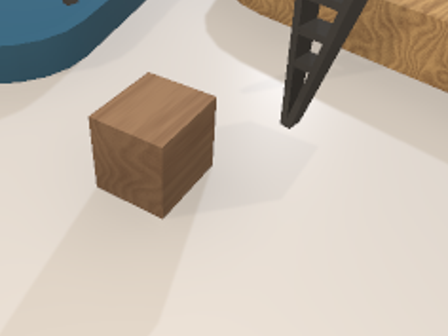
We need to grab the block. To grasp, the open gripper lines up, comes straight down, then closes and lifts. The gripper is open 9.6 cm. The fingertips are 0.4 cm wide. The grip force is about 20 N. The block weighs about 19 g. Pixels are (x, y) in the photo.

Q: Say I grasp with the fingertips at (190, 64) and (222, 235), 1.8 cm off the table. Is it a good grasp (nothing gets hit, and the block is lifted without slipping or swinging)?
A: No.
